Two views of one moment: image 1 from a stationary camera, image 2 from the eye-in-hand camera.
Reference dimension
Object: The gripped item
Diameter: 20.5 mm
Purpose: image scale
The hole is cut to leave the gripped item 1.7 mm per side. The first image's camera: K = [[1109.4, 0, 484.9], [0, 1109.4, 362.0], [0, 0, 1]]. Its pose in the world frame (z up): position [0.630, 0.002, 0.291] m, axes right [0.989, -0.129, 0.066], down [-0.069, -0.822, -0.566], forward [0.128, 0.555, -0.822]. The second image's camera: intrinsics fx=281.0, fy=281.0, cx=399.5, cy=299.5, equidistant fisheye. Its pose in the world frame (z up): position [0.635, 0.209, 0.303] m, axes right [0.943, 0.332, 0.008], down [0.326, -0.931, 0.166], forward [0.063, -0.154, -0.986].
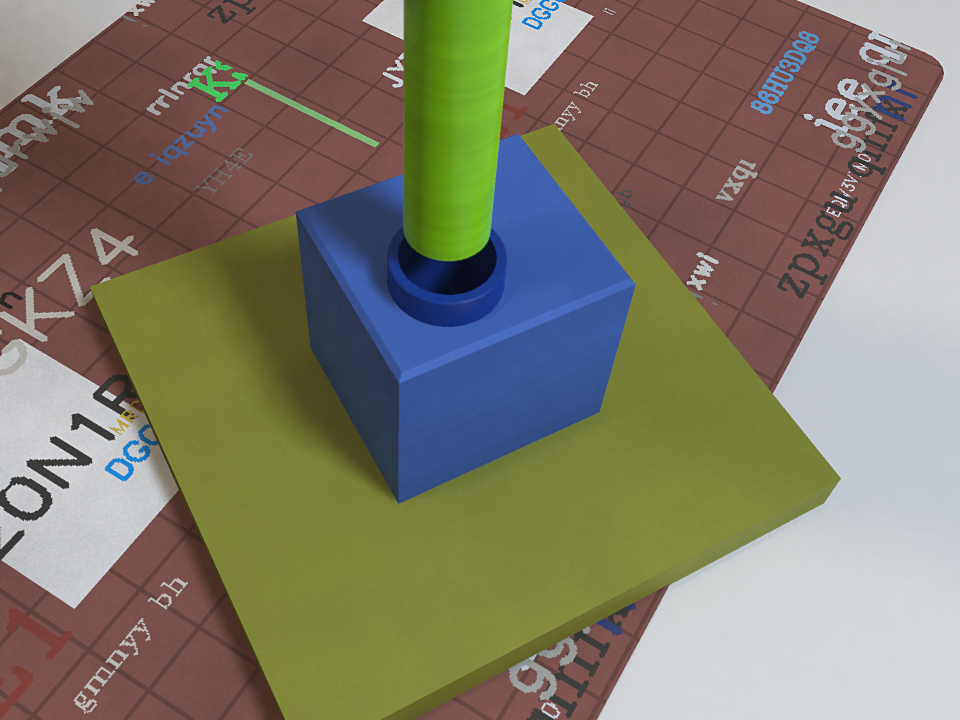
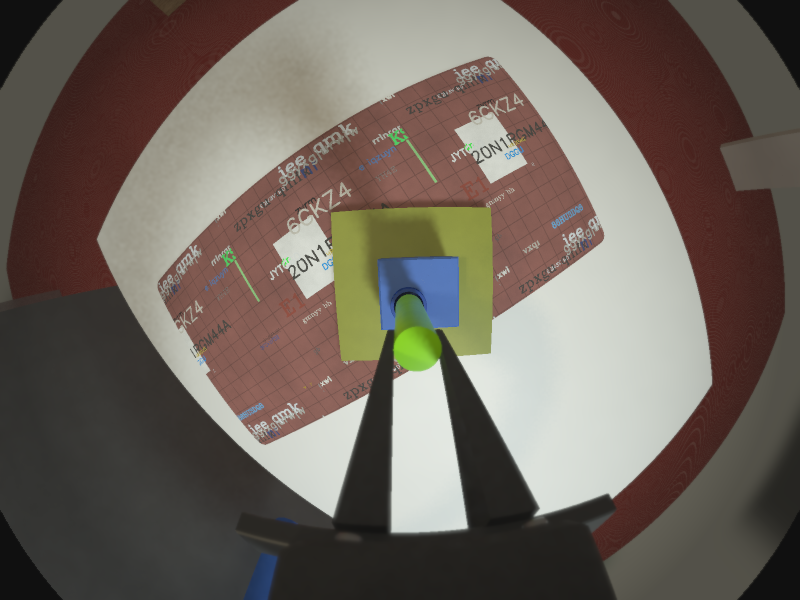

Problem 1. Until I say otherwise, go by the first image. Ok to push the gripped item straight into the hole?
Yes. It's lined up and straight, so slide it straight in.

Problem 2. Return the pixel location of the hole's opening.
(447, 255)

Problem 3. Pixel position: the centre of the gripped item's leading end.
(446, 227)

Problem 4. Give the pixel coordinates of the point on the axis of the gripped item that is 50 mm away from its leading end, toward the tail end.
(455, 57)

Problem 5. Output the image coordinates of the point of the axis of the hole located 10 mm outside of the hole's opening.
(449, 228)

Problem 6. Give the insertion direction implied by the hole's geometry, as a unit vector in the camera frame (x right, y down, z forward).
[-0.07, 0.57, 0.82]

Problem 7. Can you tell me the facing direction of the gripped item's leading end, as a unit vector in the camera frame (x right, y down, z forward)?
[-0.06, 0.57, 0.82]

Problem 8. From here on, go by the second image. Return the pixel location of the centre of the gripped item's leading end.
(409, 307)

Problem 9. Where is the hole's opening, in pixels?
(408, 306)

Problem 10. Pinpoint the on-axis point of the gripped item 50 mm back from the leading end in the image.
(412, 323)

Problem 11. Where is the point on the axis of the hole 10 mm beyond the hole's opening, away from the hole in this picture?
(409, 309)

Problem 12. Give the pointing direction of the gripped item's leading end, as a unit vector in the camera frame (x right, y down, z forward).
[-0.01, -0.16, 0.99]

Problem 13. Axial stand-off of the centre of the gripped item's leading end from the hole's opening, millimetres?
9.3 mm

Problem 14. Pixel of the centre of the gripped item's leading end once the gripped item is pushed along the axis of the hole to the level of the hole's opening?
(408, 305)

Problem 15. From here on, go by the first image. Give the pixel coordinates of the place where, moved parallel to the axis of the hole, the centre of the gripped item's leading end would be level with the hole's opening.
(445, 253)
